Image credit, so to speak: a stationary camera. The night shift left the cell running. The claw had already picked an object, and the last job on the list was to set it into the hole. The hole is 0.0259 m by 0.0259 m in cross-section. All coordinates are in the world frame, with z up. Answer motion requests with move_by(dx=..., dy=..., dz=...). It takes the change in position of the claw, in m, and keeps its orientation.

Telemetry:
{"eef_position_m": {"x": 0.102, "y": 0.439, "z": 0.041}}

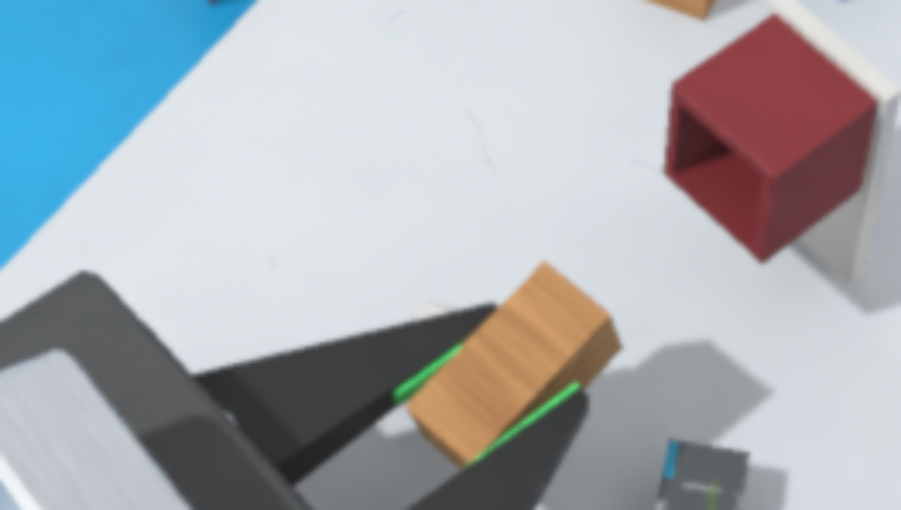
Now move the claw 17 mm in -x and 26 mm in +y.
move_by(dx=-0.017, dy=0.026, dz=0.000)
